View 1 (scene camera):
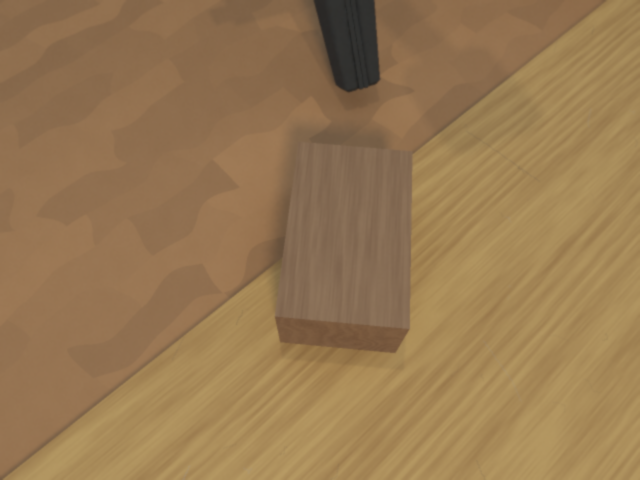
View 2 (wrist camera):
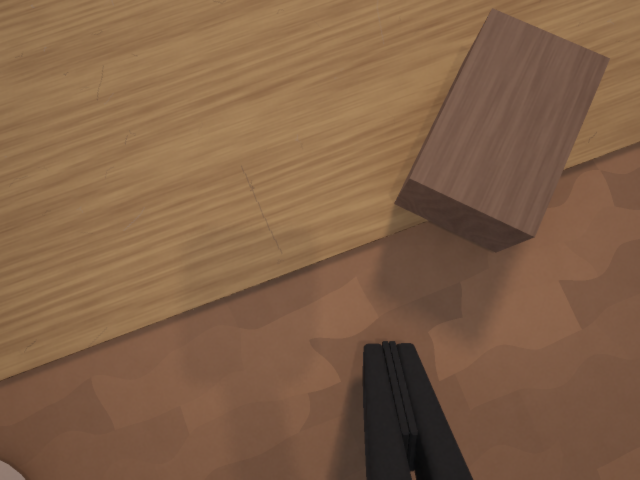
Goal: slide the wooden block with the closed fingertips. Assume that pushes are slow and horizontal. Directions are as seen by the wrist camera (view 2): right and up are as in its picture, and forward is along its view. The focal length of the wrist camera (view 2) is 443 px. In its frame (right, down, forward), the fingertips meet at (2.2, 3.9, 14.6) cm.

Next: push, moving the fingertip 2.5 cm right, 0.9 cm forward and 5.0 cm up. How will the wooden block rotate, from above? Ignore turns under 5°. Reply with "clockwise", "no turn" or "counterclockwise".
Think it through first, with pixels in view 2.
The push goes from (387, 357) to (455, 207).
In view 2, it goes mostly up.
The center of mass is at (494, 136). Projected to the push's height, it's at (484, 147).
The push's line passes through the center of mass.
Pushing up, through the center of mass, slides it with almost no turn.
Answer: no turn
